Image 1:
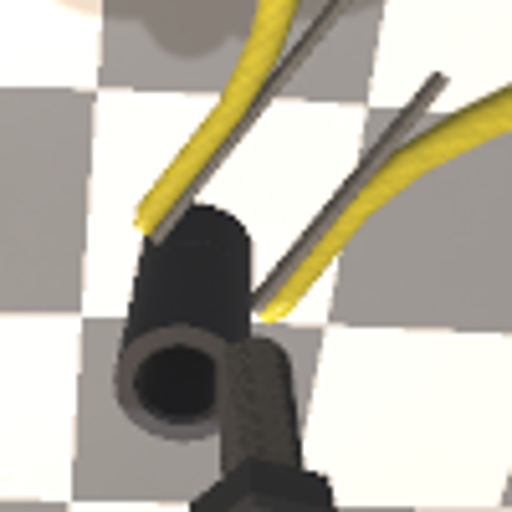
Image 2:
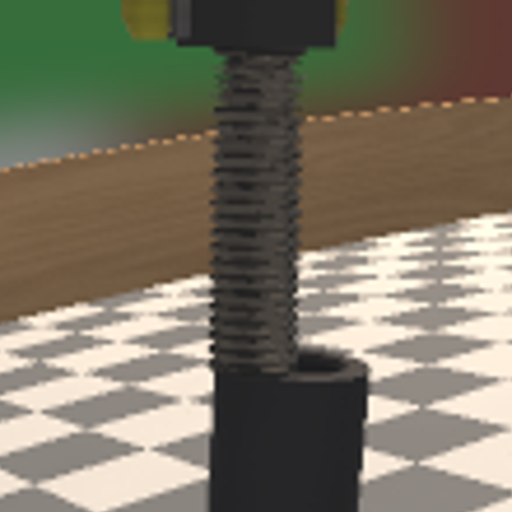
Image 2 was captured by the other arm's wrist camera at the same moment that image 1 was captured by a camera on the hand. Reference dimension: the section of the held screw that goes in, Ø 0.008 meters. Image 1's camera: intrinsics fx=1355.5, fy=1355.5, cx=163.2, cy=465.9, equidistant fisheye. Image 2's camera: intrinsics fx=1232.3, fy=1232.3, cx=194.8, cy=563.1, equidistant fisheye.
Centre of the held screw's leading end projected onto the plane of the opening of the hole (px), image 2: (251, 378)
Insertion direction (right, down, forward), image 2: [-0.05, 0.93, 0.38]
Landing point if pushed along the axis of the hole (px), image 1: (254, 362)
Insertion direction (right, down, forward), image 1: [0.07, -0.57, 0.82]
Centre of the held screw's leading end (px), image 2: (252, 368)
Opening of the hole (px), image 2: (292, 362)

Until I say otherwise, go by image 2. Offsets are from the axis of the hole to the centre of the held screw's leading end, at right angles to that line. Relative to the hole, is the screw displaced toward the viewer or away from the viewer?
Toward the viewer

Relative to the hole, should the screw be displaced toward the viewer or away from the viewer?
Away from the viewer
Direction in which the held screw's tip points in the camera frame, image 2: [-0.01, 0.91, 0.42]
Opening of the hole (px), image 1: (181, 385)
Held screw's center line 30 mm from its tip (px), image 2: (259, 18)
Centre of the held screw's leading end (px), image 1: (254, 366)
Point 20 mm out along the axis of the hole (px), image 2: (306, 146)

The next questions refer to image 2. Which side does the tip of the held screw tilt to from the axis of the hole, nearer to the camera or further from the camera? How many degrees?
Further, 3 degrees

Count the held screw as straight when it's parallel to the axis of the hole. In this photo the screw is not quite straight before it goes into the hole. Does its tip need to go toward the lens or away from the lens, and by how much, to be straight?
Toward the lens, 3°
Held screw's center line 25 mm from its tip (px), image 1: (265, 504)
